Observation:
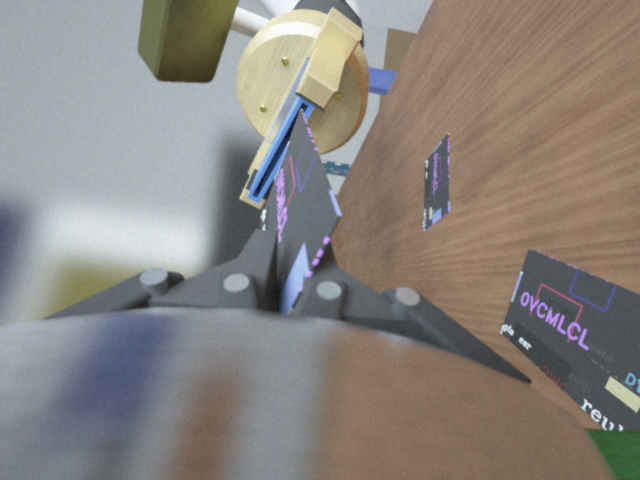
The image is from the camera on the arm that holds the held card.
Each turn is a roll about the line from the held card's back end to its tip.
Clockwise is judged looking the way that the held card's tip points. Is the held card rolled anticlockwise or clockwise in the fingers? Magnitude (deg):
17.4° clockwise

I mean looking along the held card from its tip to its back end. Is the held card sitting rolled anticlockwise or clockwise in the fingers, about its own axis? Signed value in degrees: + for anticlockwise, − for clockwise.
+17.4
